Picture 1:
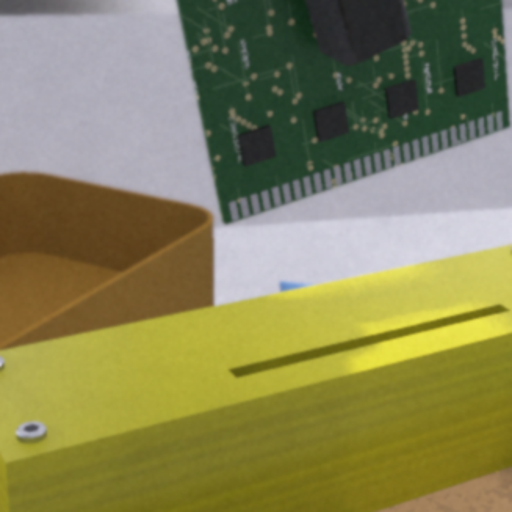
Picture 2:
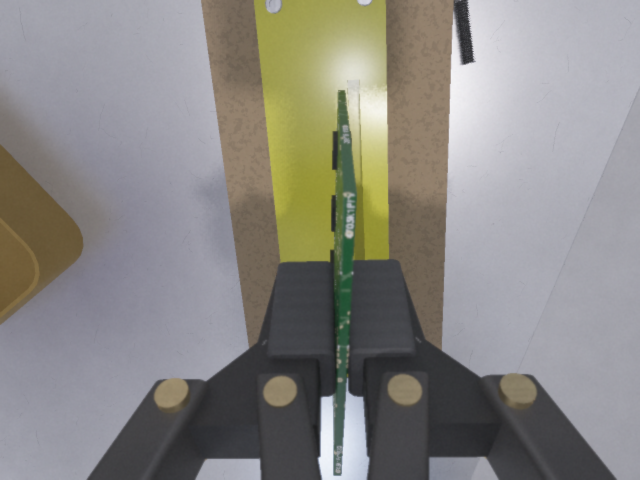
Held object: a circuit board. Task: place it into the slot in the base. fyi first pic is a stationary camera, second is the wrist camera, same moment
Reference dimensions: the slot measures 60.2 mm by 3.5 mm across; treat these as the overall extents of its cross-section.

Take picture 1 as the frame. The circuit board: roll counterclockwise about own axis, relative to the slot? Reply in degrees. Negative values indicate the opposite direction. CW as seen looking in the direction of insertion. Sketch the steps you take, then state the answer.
Across its leading end, its midline runs from (228, 222) to (504, 127)
Matched to the slot, that would run from (233, 227) to (497, 124)
So it's rolled about 5° clockwise
Answer: -5
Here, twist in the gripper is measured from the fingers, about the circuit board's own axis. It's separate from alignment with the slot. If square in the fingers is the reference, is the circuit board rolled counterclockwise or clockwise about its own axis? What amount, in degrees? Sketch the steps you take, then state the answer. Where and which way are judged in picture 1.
Across its leading end, its midline runs from (228, 222) to (504, 127)
Square in the fingers, that would run from (231, 225) to (499, 125)
So it's rolled about 3° clockwise
Answer: 3° clockwise
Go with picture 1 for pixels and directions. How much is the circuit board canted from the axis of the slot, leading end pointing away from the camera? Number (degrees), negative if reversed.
8
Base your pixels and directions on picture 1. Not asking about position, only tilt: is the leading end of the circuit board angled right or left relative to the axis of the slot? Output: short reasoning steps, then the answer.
Leading end at (373, 172)
20 mm back along its center line: (359, 69)
If it were straight, that would be at (378, 64)
The difference has a component of 18.1 px left
At about 5.76 px/mm, that's 18.1 / 5.76 = 3.1 mm
Its rear end leans asin(3.1 / 20) = 9° that way, so its leading end points right
Answer: right
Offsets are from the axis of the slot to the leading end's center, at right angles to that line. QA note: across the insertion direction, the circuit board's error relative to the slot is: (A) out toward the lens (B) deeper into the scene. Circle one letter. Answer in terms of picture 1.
B
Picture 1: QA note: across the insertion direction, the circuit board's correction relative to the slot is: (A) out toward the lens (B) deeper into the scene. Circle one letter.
A
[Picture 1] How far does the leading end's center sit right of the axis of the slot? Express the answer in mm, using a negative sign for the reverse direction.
-2.5
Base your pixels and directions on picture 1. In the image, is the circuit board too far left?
Yes
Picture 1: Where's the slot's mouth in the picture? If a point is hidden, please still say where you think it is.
(378, 338)
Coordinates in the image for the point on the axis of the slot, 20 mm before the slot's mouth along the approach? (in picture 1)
(383, 238)
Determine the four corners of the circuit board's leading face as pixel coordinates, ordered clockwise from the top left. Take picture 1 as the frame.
(227, 220), (501, 126), (506, 129), (230, 224)
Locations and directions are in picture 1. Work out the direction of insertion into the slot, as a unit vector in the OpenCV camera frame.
[-0.04, 0.93, 0.35]
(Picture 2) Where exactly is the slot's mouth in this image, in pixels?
(357, 183)
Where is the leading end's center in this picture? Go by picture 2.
(337, 212)
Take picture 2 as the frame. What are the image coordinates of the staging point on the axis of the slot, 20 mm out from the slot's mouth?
(357, 200)
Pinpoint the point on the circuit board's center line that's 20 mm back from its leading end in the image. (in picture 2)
(339, 259)
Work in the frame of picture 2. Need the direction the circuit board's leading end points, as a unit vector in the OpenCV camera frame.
[0.02, -0.53, 0.85]
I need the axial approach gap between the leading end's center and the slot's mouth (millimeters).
31.0
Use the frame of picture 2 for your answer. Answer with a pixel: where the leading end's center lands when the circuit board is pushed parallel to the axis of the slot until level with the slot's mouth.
(341, 183)
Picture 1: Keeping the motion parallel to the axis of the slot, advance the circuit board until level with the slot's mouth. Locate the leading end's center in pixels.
(365, 327)
